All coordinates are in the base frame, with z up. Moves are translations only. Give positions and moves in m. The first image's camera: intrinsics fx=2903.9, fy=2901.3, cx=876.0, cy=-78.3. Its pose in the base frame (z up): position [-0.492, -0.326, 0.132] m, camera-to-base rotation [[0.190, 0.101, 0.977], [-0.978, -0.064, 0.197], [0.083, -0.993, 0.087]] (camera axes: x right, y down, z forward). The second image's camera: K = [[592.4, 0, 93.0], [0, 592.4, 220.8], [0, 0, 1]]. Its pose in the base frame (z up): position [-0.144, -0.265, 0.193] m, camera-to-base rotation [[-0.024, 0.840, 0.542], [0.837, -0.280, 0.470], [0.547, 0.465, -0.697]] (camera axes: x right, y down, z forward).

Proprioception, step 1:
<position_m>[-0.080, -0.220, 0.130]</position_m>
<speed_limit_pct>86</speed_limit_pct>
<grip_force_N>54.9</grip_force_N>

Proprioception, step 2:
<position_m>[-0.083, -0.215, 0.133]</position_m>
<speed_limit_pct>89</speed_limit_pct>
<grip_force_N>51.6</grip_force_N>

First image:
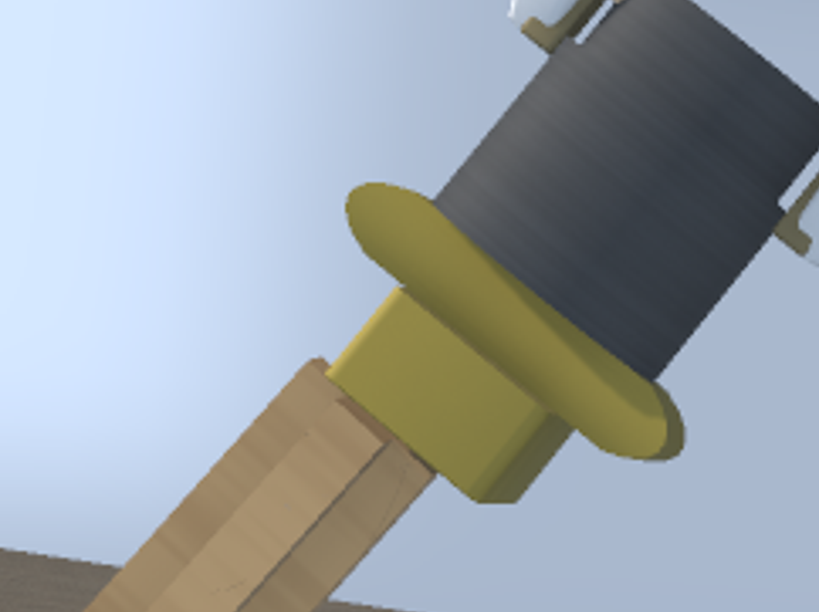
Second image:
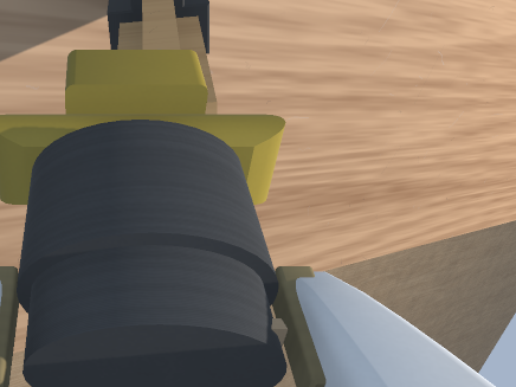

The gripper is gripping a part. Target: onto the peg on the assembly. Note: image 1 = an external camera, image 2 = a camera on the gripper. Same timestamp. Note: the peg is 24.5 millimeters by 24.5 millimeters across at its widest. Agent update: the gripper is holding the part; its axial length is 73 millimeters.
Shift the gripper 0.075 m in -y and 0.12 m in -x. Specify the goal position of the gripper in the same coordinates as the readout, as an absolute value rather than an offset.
[-0.203, -0.290, 0.133]
